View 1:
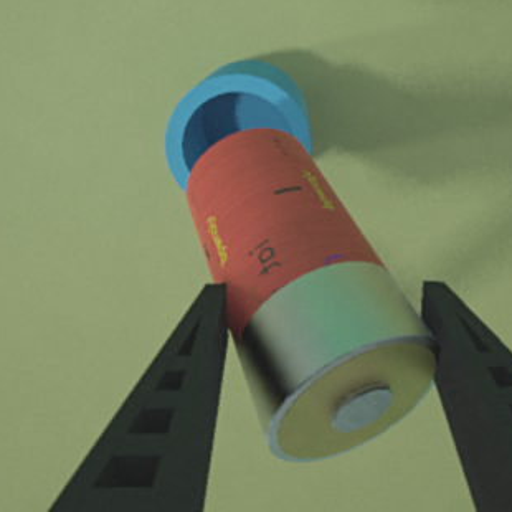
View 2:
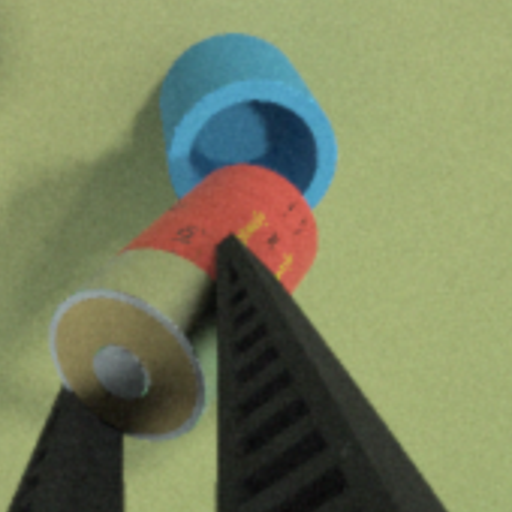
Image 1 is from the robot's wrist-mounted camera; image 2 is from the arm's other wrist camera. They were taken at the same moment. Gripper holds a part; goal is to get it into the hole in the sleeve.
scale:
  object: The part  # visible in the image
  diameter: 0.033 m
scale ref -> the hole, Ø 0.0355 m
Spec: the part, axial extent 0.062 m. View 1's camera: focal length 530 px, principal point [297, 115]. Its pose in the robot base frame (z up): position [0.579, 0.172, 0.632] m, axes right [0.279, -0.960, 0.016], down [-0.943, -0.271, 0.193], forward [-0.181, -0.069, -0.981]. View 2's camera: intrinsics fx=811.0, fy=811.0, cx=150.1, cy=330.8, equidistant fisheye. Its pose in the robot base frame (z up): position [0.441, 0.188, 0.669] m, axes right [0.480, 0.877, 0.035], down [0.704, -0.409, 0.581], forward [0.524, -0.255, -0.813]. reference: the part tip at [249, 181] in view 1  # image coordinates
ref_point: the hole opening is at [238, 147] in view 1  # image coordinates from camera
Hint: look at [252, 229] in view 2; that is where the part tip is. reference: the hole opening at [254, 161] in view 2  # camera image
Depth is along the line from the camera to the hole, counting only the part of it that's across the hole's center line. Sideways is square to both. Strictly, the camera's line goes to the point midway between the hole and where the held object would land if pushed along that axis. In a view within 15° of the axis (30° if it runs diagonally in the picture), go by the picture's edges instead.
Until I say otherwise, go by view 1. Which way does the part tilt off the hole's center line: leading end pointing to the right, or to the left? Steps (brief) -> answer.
Leading end at [249, 181]
50 mm back along its center line: [332, 347]
If it were straight, that would be at [227, 277]
The difference has a component of 128.4 px to the right
At about 5.7 px/mm, that's 128.4 / 5.7 = 22.5 mm
Its tail end leans asin(22.5 / 50) = 27° that way, so its leading end points to the left
So: left

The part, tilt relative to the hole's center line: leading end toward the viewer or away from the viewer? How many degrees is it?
toward, 15 degrees
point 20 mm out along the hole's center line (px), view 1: [231, 165]
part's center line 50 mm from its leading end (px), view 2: [152, 338]
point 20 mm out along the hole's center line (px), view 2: [265, 193]
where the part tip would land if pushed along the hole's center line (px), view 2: [235, 173]
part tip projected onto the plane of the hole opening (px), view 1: [256, 149]

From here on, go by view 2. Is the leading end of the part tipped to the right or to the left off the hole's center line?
right

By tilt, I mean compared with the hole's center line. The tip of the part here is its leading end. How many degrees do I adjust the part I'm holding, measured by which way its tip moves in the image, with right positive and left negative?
-29°

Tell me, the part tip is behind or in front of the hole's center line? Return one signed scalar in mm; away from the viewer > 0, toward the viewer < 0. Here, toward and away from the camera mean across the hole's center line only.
1.7
